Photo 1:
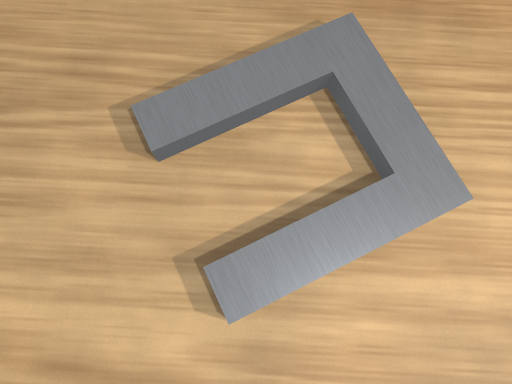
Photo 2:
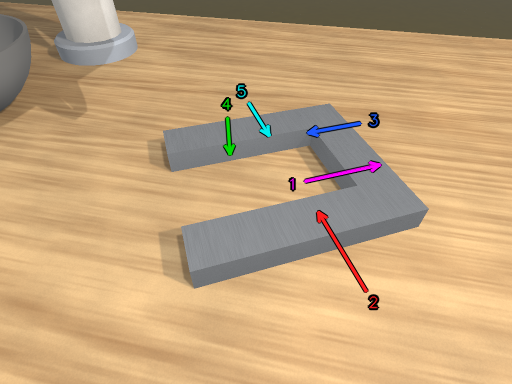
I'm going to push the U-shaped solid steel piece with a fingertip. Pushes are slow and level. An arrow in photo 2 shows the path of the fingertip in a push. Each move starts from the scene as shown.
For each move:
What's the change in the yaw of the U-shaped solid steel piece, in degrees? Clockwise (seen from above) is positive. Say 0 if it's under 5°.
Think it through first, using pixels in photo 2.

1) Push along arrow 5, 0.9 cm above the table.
Center of mass: (292, 171)
Path: (249, 103) to (268, 135)
Looking along the push, its line passes 0.1 cm right of the center of mass.
That leaves almost no lever to turn it.
Answer: 0

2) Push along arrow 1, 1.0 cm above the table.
Center of mass: (292, 171)
Path: (305, 181) to (379, 165)
Looking along the push, its line passes 1.4 cm right of the center of mass.
Pushing on the right turns it counterclockwise.
Answer: -6

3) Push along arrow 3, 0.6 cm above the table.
Center of mass: (292, 171)
Path: (359, 123) to (308, 132)
Looking along the push, its line passes 4.3 cm right of the center of mass.
Pushing on the right turns it counterclockwise.
Answer: -12
